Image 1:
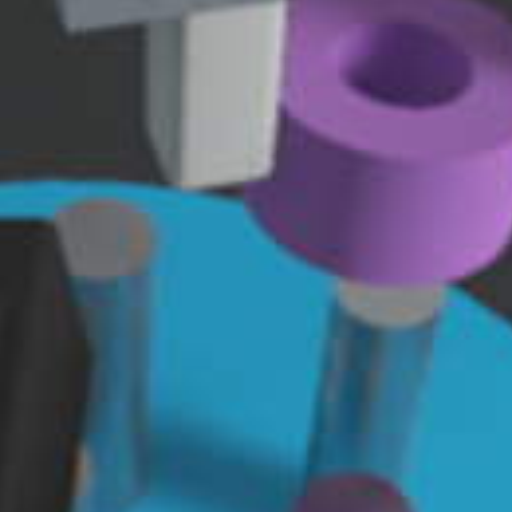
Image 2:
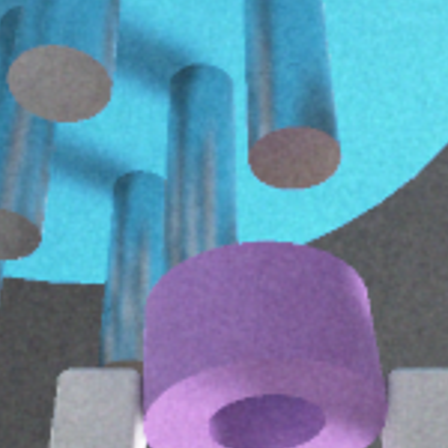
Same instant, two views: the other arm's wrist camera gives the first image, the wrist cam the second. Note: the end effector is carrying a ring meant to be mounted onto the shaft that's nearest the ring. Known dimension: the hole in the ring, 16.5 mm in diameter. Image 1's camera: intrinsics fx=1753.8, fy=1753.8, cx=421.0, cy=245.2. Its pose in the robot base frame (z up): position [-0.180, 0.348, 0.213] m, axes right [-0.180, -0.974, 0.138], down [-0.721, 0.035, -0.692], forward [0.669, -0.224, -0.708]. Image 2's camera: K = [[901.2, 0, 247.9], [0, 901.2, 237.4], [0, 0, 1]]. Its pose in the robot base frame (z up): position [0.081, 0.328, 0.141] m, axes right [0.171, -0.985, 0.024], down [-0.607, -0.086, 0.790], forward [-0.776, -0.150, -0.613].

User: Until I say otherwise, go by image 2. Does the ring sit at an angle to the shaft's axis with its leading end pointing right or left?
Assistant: left
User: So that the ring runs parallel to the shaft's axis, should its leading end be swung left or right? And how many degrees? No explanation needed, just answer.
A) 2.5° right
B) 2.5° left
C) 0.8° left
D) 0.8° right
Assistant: A
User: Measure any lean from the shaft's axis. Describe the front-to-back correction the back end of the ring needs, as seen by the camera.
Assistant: Leaning away from the camera
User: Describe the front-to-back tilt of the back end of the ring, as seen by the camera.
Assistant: Leaning toward the camera
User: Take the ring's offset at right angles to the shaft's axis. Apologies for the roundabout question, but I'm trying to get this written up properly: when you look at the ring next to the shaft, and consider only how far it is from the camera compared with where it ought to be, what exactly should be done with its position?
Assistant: Move it closer to the camera
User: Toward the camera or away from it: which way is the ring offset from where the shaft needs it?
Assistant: Away
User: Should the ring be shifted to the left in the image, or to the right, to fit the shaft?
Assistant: It should be shifted to the right.
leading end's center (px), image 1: (378,190)
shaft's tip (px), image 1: (388,284)
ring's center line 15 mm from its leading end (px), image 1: (397,93)
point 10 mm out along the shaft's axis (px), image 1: (398,233)
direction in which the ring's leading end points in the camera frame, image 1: [-0.16, 0.73, 0.67]
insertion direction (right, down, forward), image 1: [-0.14, 0.69, 0.71]
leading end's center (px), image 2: (256,311)
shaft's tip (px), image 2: (294,159)
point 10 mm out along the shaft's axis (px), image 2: (298,206)
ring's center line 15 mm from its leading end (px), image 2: (263,397)
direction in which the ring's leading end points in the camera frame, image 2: [-0.07, -0.76, 0.64]
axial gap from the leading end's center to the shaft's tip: 25.3 mm
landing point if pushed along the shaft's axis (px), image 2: (251,185)
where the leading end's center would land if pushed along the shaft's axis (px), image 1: (355,328)
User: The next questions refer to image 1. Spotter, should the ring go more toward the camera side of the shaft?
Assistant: No
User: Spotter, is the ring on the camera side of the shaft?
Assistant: Yes
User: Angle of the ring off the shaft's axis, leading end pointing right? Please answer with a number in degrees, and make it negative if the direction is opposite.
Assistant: -1.0
